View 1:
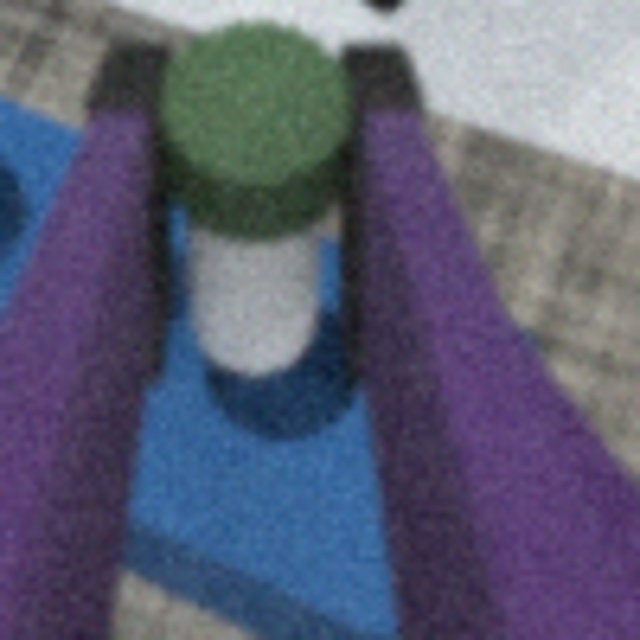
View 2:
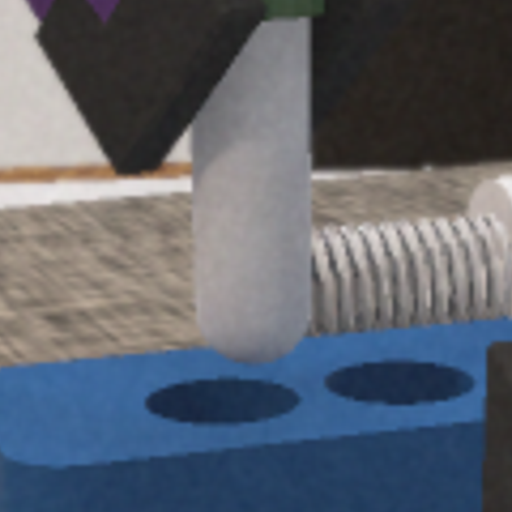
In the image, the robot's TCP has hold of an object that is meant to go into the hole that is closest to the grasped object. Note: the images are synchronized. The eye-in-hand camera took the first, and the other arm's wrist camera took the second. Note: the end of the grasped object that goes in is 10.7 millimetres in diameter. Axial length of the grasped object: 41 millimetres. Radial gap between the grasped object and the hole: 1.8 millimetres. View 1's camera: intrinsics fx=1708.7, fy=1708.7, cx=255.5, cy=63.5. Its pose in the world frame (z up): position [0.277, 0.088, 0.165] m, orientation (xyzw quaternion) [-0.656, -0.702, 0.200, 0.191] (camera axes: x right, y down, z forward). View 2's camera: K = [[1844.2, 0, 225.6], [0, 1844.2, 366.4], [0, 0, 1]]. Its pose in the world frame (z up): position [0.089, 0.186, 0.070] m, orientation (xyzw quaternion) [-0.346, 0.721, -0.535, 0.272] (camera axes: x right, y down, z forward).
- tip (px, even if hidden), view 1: (253, 335)
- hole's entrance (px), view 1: (283, 365)
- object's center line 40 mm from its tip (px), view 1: (256, 107)
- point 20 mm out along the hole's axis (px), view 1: (288, 271)
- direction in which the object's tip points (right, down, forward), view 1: [-0.01, 0.53, 0.85]
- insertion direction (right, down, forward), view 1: [-0.01, 0.53, 0.85]
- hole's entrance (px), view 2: (222, 400)
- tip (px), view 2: (254, 361)
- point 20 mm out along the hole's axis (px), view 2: (217, 186)
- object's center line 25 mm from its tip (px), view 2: (249, 89)
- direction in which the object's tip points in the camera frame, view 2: [0.02, 0.96, 0.28]
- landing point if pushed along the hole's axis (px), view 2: (255, 397)
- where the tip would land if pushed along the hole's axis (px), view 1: (253, 350)
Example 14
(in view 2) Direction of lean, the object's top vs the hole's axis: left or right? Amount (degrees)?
0.0°
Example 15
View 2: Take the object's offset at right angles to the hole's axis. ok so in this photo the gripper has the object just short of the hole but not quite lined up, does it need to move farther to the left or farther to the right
farther to the left
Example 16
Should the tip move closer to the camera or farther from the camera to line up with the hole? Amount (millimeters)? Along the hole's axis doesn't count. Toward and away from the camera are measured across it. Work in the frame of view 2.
closer, 0.7 mm
